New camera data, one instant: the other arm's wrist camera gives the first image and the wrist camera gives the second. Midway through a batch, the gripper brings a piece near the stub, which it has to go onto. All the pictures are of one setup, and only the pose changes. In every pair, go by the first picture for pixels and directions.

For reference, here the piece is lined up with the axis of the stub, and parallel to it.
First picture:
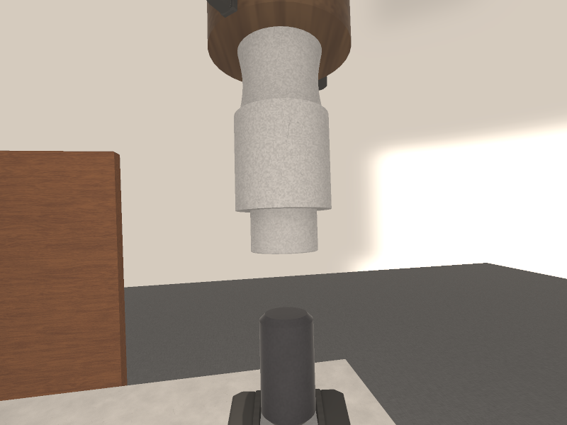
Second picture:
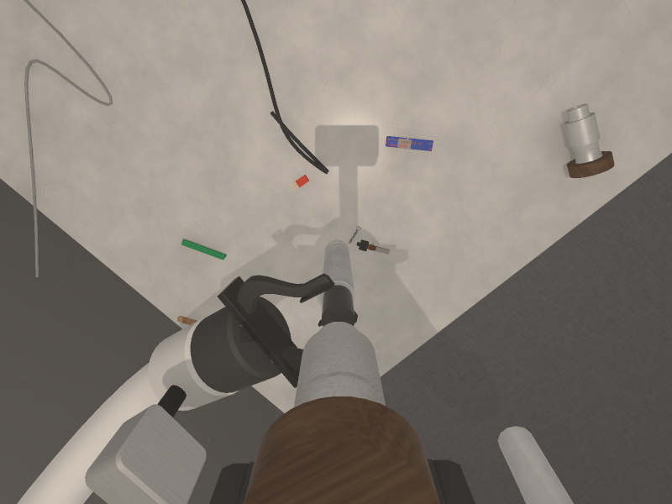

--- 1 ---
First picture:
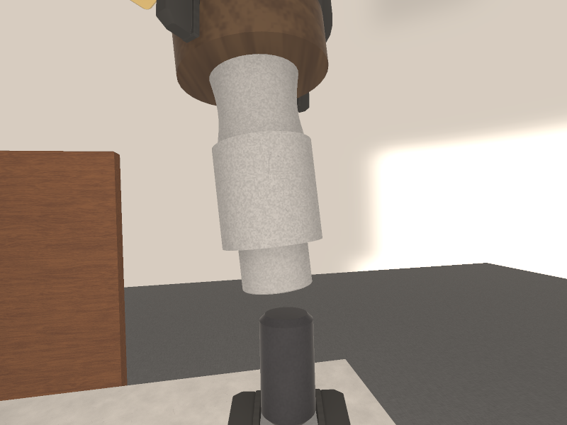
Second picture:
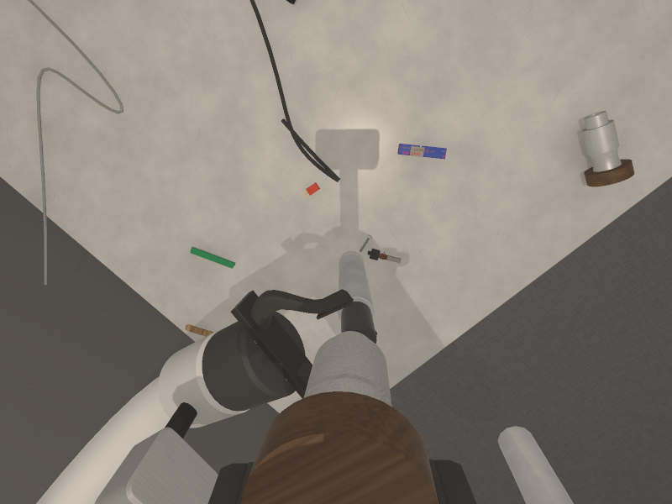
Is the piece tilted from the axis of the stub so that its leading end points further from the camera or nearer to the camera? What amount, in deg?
further, 1°
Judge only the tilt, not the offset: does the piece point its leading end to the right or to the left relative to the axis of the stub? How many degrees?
right, 5°
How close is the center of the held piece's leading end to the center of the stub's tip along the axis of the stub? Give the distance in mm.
10.2 mm

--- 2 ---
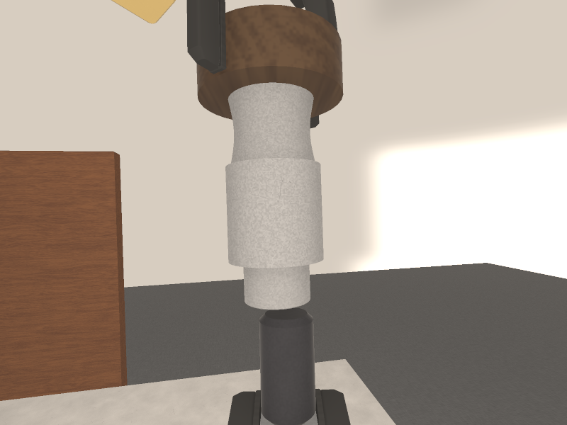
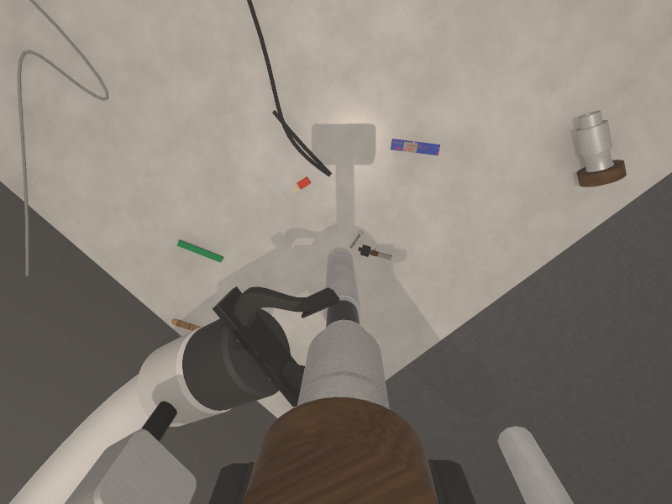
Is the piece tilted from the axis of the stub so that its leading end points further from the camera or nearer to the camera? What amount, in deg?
further, 2°
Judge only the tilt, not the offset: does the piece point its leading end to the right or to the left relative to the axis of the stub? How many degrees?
0°
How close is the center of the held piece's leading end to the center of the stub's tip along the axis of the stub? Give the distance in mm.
4.1 mm
